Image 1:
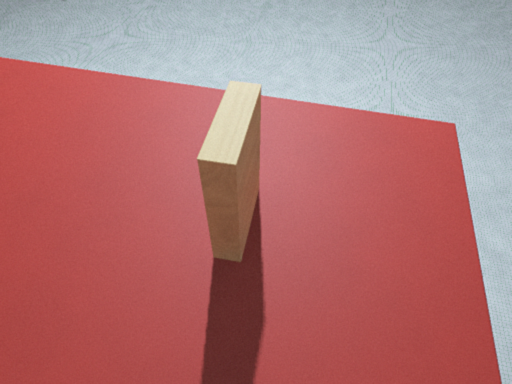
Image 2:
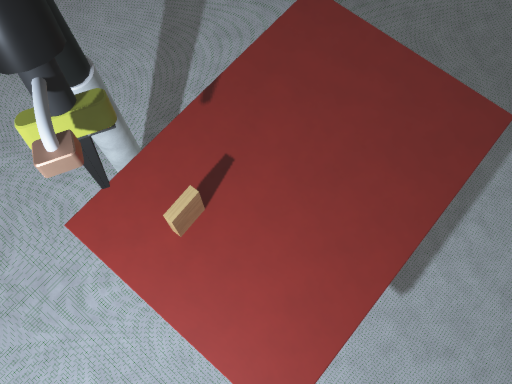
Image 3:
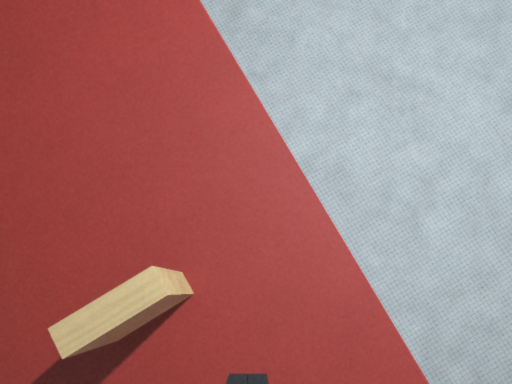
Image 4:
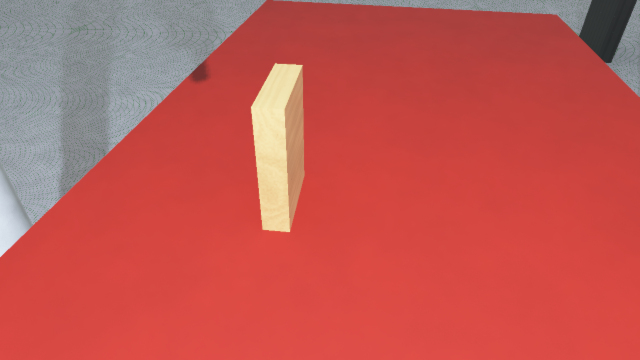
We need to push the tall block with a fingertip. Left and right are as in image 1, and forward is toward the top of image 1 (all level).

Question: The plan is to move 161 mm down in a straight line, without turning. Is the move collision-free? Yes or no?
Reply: Yes
